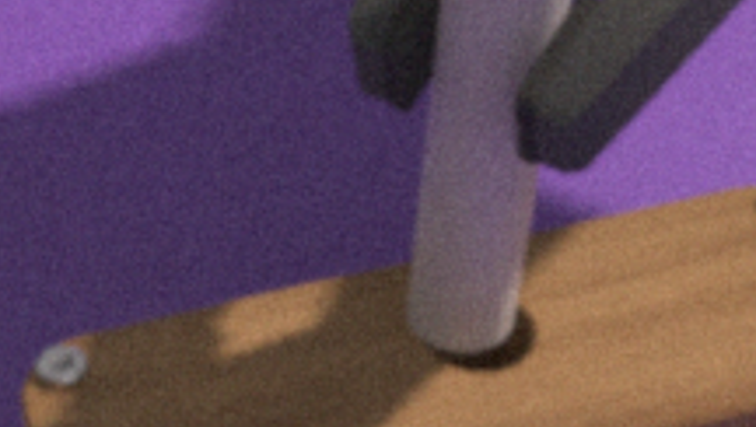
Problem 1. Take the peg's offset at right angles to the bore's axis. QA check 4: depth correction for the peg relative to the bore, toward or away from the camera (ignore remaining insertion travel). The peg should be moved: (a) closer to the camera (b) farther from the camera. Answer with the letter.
a
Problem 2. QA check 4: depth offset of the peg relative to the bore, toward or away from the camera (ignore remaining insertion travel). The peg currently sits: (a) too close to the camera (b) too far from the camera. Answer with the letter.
b
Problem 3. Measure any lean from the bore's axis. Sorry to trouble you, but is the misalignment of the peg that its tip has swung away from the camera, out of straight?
No
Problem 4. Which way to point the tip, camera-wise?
Away from the camera.
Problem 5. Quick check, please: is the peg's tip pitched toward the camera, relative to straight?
Yes
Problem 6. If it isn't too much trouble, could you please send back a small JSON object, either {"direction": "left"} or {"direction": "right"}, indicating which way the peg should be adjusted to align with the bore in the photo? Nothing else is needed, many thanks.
{"direction": "right"}
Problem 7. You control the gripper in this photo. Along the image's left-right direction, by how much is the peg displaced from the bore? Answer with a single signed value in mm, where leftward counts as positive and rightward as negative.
+2.4 mm
